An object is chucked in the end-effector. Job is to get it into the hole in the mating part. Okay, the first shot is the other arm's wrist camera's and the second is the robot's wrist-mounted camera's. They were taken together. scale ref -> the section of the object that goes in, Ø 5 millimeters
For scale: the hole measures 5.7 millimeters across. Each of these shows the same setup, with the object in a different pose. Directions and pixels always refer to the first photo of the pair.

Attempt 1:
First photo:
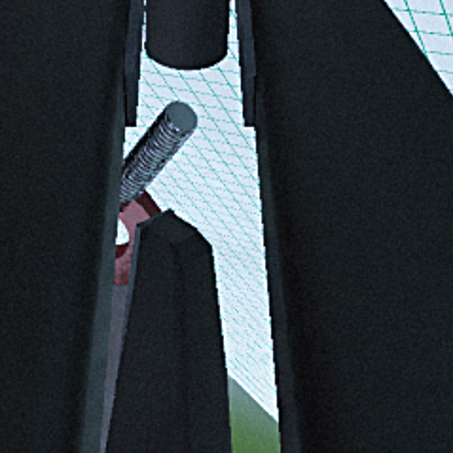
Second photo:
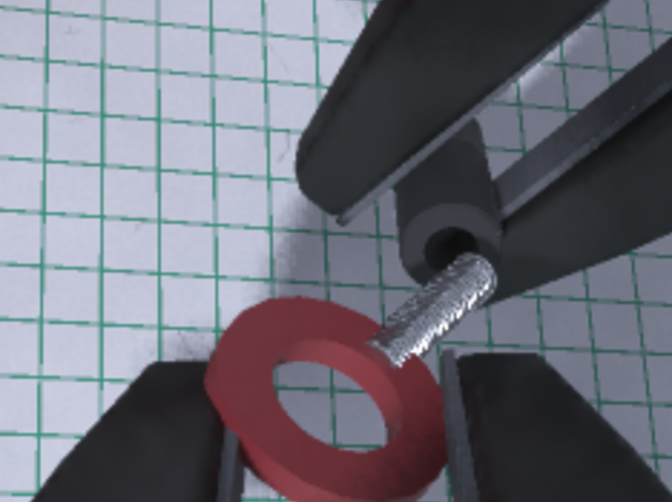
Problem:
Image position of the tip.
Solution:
(182, 115)

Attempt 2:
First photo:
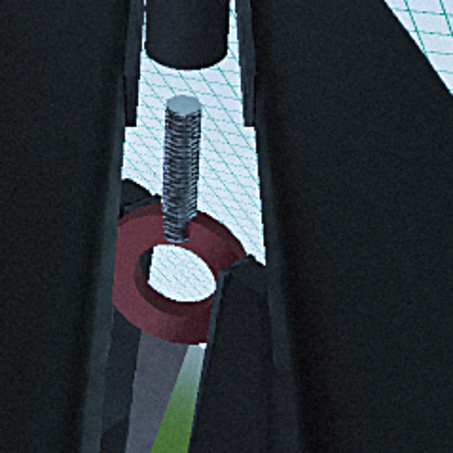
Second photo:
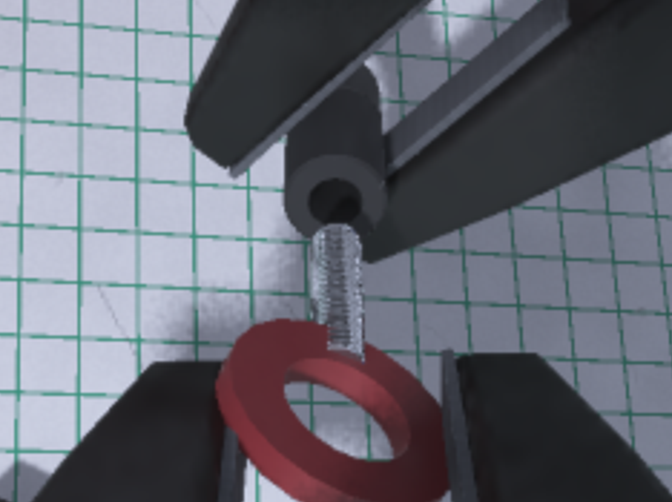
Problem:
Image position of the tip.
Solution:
(183, 104)

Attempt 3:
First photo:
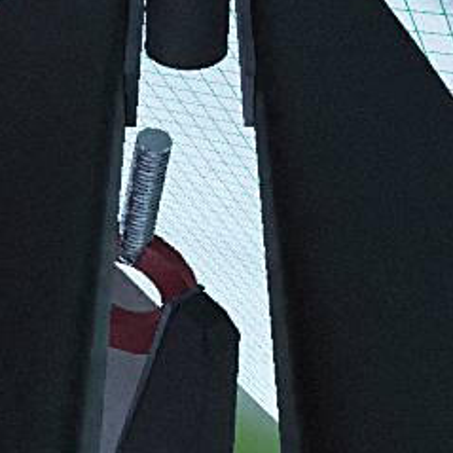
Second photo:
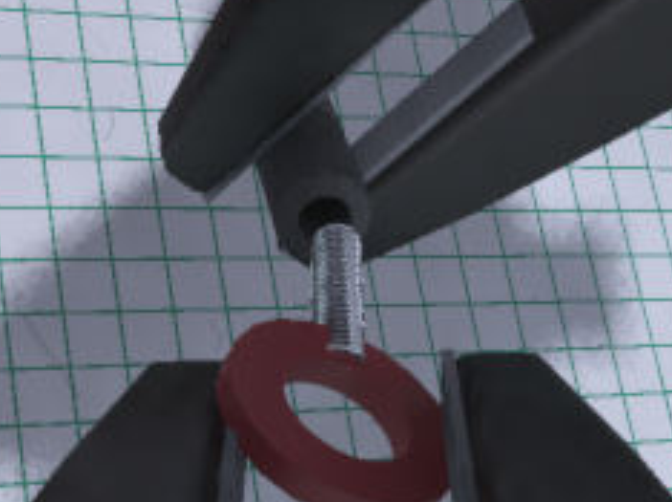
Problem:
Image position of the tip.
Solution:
(154, 139)

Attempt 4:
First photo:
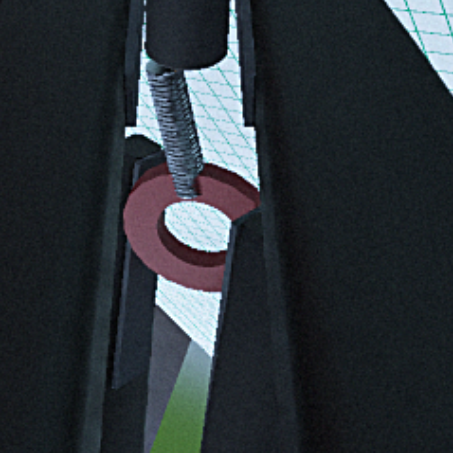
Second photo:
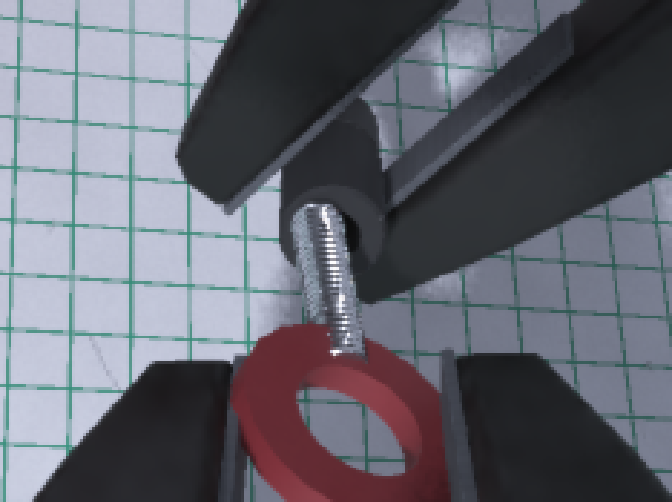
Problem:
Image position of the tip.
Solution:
(163, 63)
